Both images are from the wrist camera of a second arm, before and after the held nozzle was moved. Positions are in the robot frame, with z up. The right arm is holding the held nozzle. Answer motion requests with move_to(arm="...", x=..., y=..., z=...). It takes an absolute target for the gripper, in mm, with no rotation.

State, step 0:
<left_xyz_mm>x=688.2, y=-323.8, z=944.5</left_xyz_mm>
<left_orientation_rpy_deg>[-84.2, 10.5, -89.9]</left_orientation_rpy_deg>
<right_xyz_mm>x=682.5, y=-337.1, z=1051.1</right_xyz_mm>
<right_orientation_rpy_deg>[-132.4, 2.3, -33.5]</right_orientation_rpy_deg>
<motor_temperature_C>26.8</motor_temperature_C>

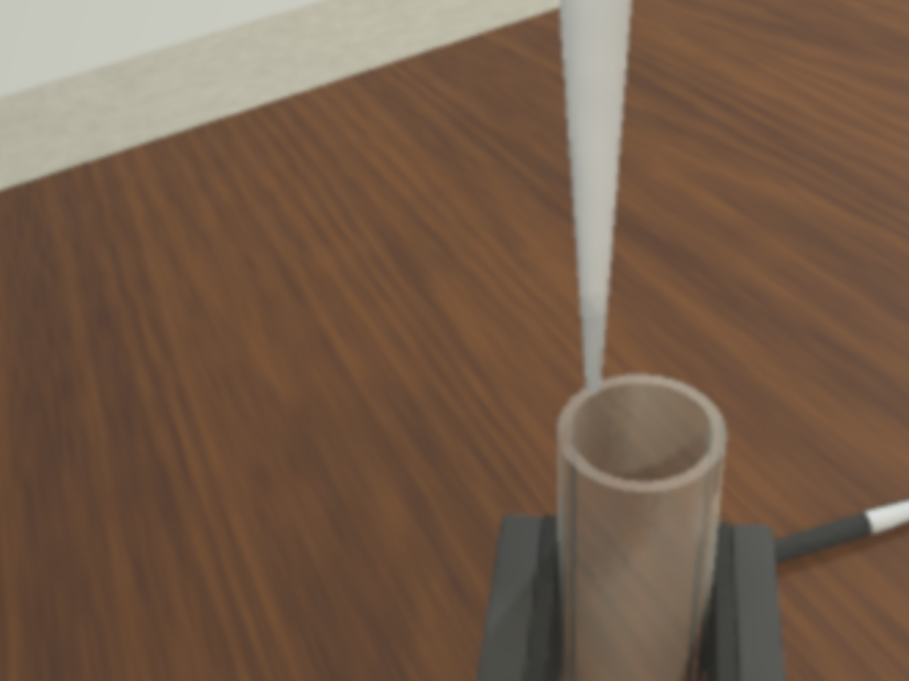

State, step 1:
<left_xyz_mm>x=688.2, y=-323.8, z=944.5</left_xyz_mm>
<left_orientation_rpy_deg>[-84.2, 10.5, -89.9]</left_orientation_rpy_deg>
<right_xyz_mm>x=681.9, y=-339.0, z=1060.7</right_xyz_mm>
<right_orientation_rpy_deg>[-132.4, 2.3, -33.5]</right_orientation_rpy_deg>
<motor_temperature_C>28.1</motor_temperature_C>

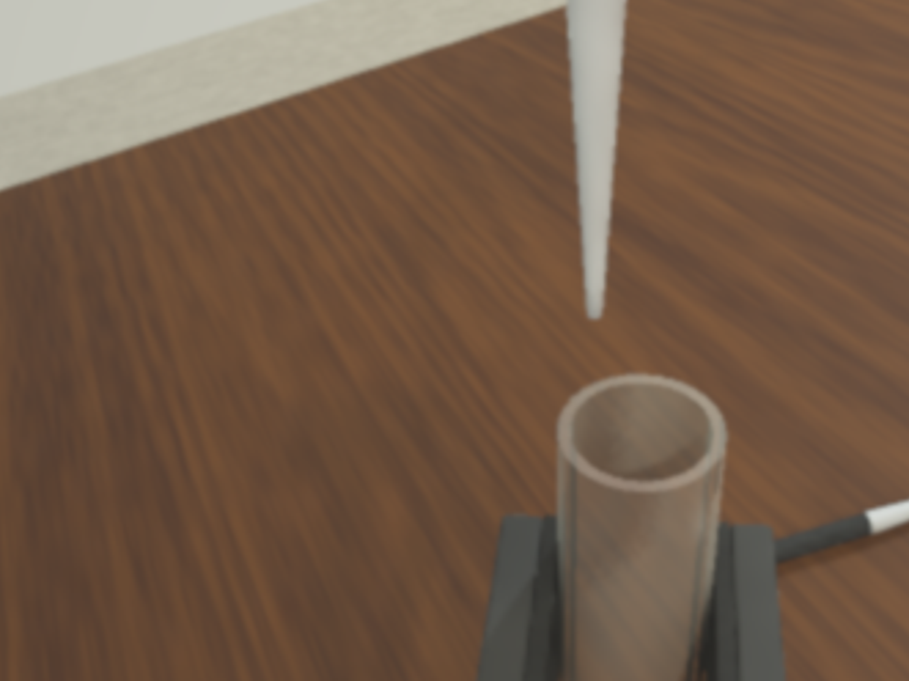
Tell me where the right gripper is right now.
x=681.9, y=-339.0, z=1060.7
